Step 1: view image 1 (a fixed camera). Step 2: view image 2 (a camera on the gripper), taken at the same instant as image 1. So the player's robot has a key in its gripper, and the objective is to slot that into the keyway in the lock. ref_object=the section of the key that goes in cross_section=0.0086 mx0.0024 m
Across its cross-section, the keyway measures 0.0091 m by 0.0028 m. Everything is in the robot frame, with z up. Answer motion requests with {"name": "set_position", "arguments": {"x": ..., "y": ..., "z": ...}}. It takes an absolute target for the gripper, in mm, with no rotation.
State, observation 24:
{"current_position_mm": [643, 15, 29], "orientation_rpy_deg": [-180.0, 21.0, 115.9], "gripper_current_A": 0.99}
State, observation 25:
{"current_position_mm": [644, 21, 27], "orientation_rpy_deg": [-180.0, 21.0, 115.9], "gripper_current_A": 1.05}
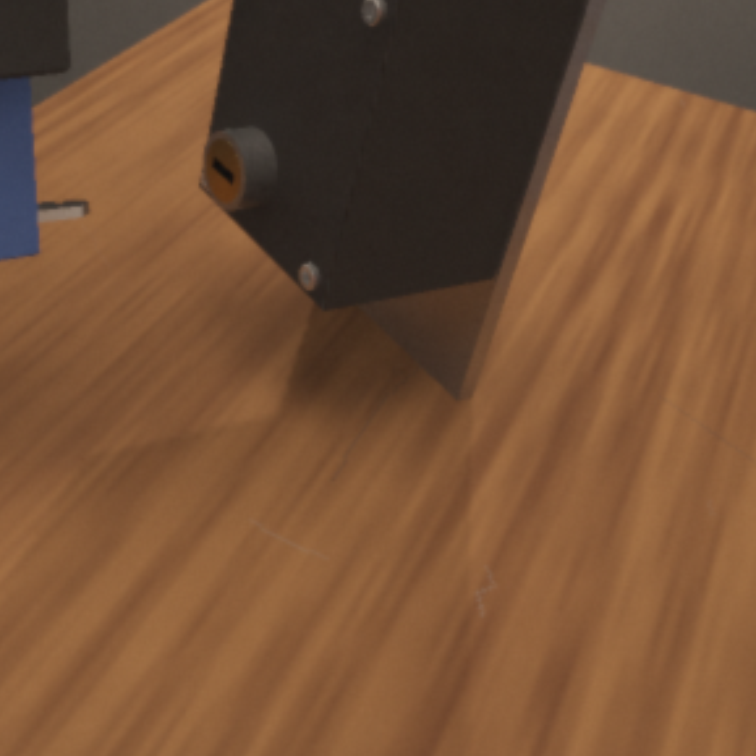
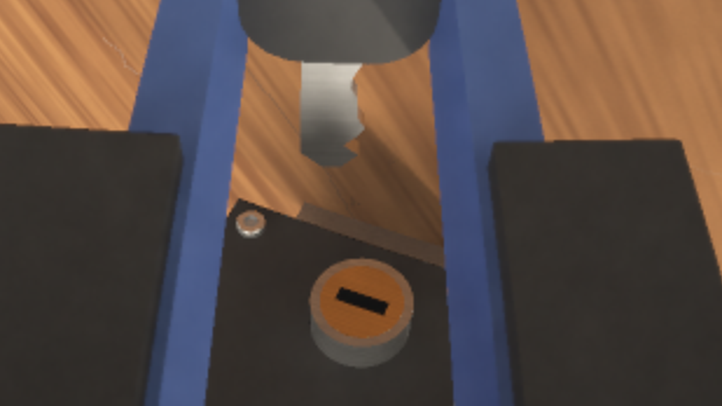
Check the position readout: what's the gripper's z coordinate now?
27 mm

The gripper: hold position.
{"name": "set_position", "arguments": {"x": 644, "y": 21, "z": 27}}
